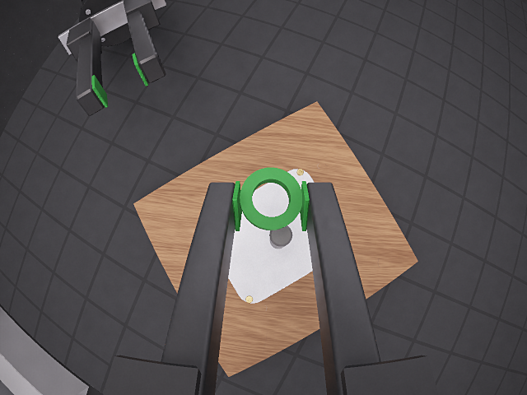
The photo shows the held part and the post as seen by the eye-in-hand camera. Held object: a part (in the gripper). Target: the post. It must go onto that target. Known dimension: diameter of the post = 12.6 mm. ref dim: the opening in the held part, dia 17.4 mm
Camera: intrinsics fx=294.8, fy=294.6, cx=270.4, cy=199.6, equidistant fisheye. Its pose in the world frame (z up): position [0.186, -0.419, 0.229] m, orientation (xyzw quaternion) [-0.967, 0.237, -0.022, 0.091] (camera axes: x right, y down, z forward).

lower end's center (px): (270, 200)
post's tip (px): (281, 234)
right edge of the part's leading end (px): (300, 200)
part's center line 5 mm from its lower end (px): (271, 198)
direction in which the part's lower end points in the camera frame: [-0.08, 0.19, 0.98]

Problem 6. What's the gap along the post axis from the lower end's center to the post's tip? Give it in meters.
Unclear from nearly end-on: roughly 0.020 to 0.037 m. A look from the side would help.
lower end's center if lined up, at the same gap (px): (282, 231)
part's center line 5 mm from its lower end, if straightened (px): (270, 198)
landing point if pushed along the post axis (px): (270, 208)

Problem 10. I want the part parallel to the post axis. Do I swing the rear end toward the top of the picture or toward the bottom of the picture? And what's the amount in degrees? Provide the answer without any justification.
0.2 deg down

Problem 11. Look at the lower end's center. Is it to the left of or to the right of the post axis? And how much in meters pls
0.006 m left

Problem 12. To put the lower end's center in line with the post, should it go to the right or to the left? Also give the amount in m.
0.006 m right

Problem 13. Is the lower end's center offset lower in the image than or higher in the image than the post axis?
higher

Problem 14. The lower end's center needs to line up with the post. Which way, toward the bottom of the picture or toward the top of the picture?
down

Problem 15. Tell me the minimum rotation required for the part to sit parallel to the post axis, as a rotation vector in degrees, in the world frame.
[-2, -4, 0]

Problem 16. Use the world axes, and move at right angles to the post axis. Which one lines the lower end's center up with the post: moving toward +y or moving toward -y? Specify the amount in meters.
0.016 m -y

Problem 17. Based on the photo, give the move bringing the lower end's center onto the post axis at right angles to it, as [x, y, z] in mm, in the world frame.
[-1.7, -15.6, 0.0]

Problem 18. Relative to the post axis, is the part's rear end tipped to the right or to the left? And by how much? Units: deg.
4.7 deg right
